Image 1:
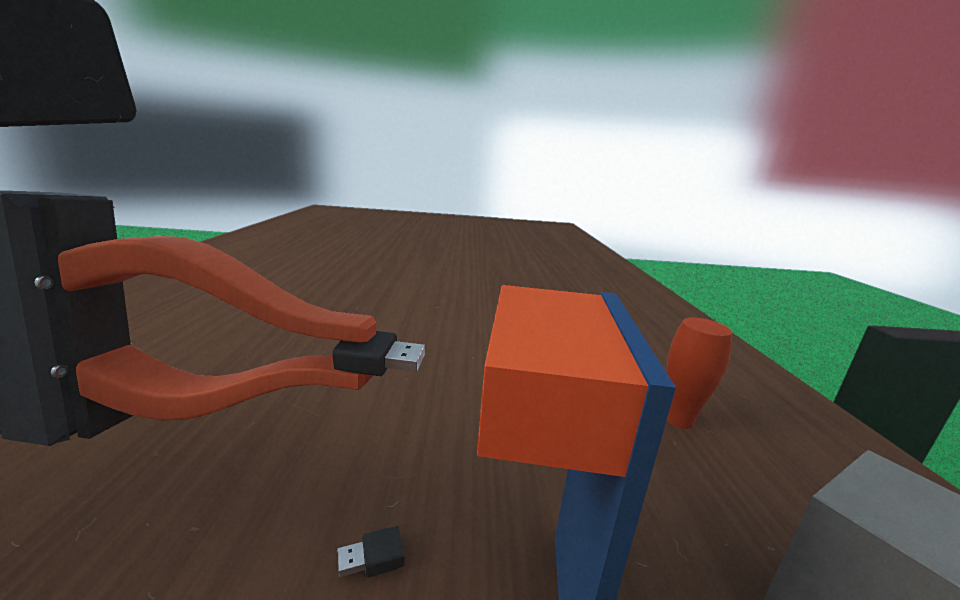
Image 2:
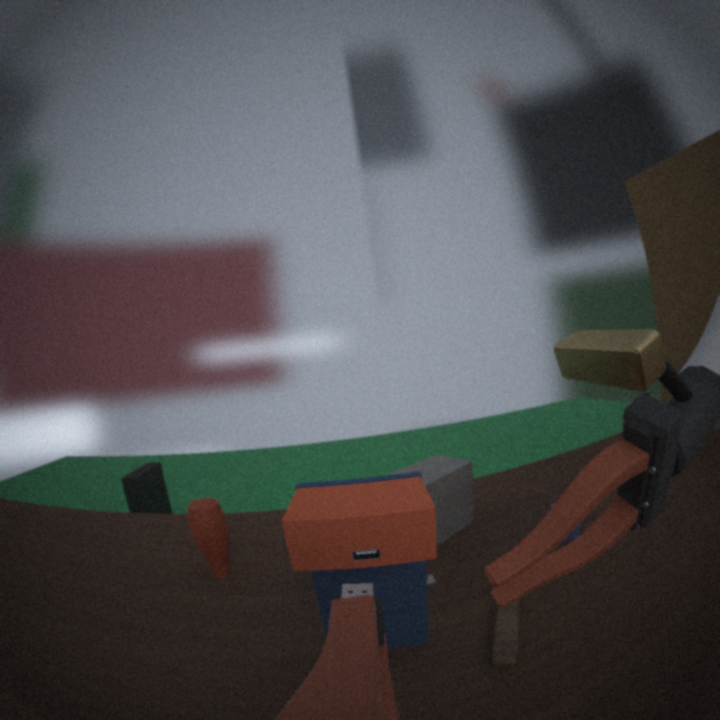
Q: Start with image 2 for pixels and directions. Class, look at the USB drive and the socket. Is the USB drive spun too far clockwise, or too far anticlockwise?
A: clockwise
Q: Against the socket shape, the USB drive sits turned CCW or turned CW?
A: CW
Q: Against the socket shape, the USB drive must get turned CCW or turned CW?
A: CCW
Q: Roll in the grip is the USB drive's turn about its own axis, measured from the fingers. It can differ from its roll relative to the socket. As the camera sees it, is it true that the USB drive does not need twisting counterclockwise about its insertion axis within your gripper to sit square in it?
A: No
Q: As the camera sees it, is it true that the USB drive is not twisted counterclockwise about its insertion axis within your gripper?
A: Yes
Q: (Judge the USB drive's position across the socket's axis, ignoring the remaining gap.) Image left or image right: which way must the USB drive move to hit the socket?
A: Image right
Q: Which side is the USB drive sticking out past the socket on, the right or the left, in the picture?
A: left
